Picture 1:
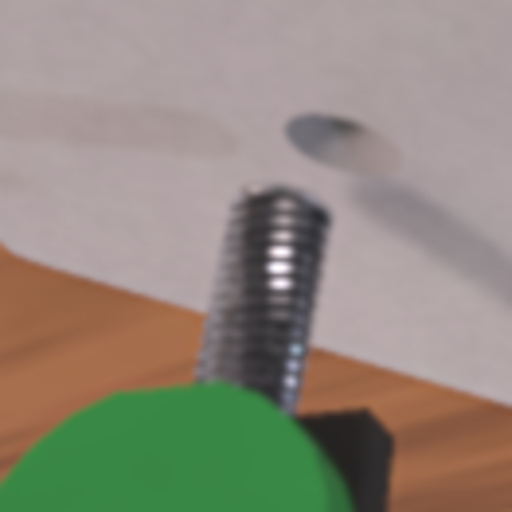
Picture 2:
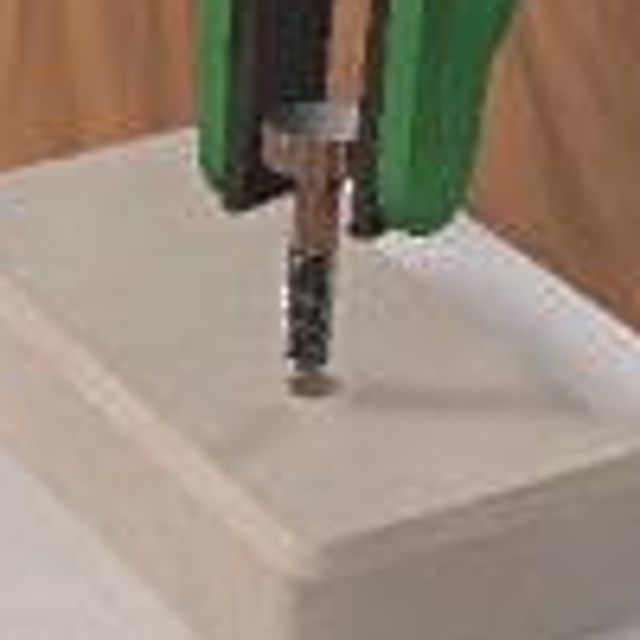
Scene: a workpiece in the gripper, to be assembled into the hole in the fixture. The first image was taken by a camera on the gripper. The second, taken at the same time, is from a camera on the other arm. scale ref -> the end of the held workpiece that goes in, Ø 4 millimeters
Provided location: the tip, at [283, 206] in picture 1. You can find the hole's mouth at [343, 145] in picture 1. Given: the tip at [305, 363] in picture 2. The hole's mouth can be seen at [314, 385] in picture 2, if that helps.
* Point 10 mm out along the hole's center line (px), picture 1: [268, 380]
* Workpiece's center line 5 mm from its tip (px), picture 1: [259, 323]
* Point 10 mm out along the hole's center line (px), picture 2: [316, 273]
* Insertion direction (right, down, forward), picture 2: [0.04, 0.84, 0.54]
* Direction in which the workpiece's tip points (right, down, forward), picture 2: [-0.03, 0.89, 0.45]
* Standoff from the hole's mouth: 2.8 mm
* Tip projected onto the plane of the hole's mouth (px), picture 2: [304, 393]
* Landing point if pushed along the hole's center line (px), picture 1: [304, 143]

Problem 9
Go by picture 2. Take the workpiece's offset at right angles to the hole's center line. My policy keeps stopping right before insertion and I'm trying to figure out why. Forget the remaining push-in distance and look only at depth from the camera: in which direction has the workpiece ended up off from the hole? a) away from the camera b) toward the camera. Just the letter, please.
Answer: b

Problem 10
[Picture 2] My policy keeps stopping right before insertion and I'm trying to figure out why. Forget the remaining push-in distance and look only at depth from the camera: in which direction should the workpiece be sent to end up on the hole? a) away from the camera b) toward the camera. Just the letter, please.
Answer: a

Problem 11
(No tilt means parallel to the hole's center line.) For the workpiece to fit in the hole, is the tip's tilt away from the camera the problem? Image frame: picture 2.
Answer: No

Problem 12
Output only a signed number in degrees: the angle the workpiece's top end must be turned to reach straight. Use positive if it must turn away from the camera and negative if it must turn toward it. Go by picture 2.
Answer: -7

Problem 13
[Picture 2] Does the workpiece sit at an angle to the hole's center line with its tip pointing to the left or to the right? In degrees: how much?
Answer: Left, 3°

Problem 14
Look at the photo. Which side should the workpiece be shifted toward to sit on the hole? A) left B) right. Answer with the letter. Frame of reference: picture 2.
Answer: B

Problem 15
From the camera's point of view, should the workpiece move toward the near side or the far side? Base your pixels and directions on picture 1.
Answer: Toward the near side.

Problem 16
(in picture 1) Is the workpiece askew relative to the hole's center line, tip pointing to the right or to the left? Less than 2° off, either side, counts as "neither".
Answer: Left
